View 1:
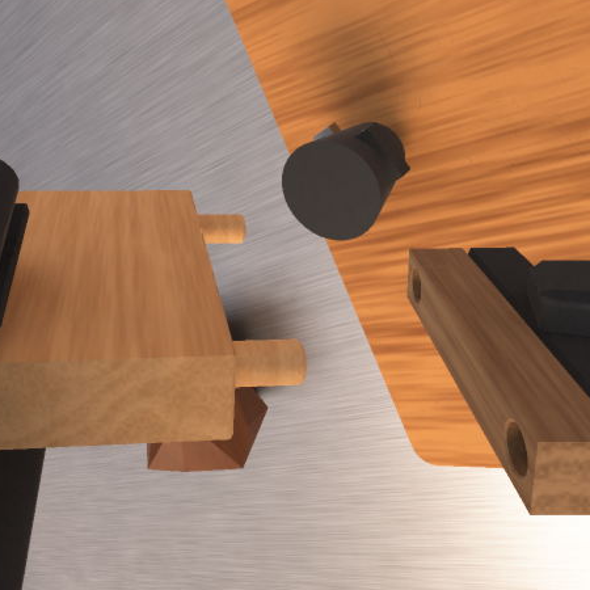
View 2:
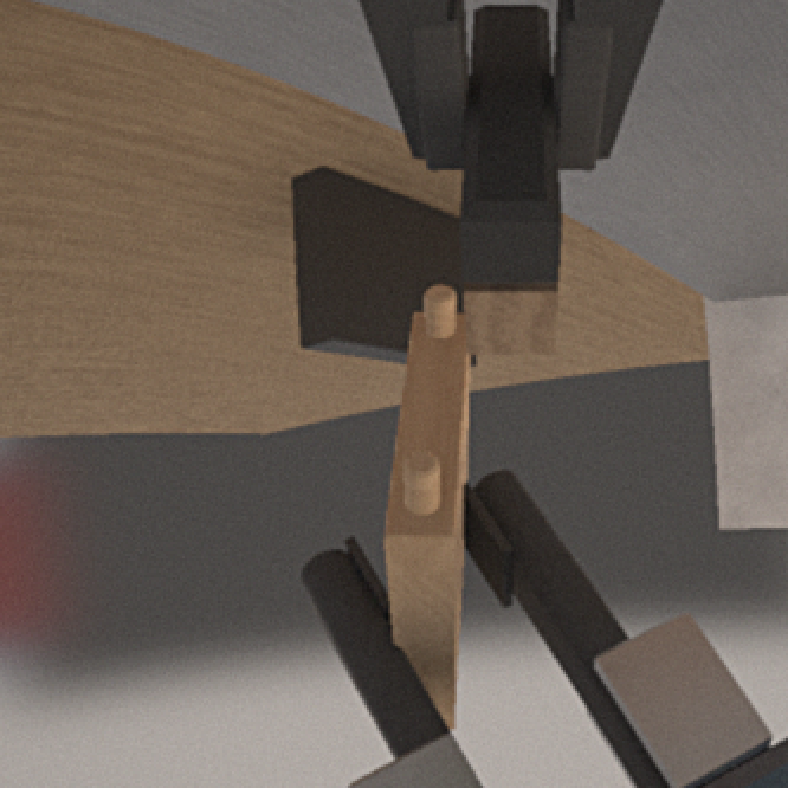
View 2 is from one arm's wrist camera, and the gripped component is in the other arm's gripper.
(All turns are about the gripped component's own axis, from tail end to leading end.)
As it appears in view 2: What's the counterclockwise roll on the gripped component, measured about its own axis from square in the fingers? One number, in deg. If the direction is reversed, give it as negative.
-30

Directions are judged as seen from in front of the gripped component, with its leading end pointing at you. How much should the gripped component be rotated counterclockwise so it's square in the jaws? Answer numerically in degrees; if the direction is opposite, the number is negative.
30

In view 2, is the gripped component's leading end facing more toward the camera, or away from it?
Toward

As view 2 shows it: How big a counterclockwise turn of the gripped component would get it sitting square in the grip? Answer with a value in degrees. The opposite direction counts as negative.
30
